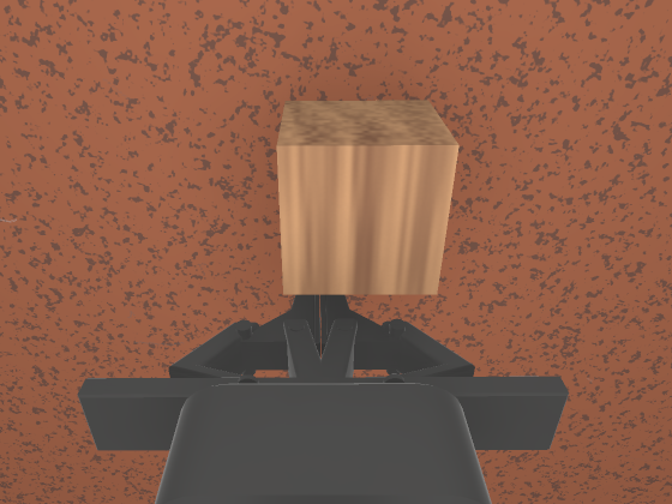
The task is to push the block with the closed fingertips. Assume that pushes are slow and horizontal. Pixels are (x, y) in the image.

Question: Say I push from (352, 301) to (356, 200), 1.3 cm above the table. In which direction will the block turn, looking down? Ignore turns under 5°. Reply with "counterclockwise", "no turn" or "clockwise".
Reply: no turn
